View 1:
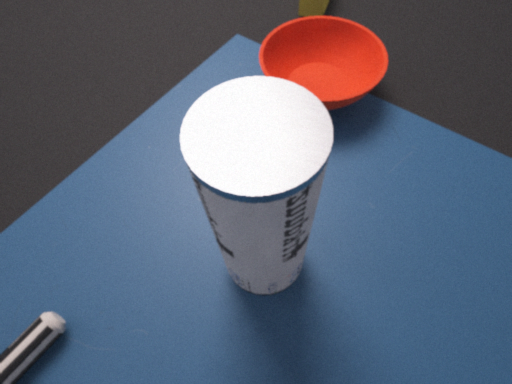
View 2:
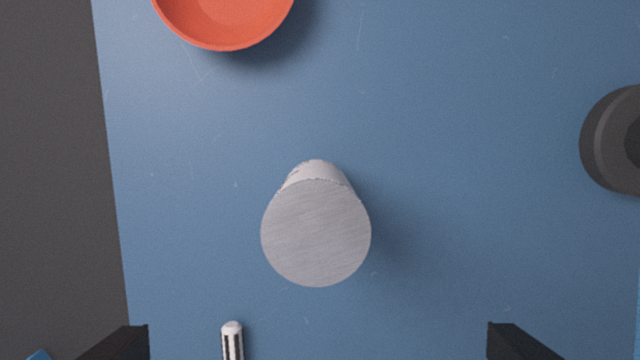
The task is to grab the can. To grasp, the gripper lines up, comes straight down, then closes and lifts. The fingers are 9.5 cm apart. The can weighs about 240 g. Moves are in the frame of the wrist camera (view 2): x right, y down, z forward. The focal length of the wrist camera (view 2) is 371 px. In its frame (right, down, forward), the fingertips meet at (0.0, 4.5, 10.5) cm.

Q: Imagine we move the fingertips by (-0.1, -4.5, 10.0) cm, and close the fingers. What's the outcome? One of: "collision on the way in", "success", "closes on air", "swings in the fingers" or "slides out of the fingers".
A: slides out of the fingers

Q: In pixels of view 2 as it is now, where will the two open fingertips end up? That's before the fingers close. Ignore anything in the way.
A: (230, 179) and (402, 179)

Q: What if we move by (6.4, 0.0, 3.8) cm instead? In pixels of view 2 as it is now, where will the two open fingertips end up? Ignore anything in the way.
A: (361, 298) and (608, 297)

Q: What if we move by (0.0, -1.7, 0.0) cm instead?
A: (149, 280) and (486, 279)

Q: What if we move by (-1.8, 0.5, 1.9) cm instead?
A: (122, 329) and (407, 327)

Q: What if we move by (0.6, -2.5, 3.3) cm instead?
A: (207, 234) and (463, 233)

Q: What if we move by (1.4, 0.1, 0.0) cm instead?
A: (198, 343) and (534, 341)

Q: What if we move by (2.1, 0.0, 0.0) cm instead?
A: (225, 341) and (561, 338)

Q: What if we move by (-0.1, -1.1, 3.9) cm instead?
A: (193, 269) and (439, 268)

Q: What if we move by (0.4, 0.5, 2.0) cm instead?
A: (187, 329) and (470, 327)
